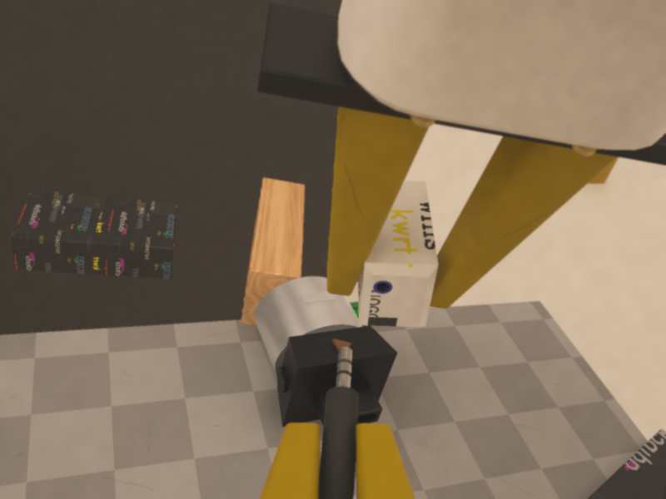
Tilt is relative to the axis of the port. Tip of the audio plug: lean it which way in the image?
Left

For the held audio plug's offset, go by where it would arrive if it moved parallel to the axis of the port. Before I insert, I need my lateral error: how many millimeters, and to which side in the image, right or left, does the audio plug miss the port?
10.6 mm, left

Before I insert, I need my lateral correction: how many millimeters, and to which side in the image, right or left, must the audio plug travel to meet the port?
10.6 mm, right

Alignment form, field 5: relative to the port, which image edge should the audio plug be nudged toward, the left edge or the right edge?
Right edge
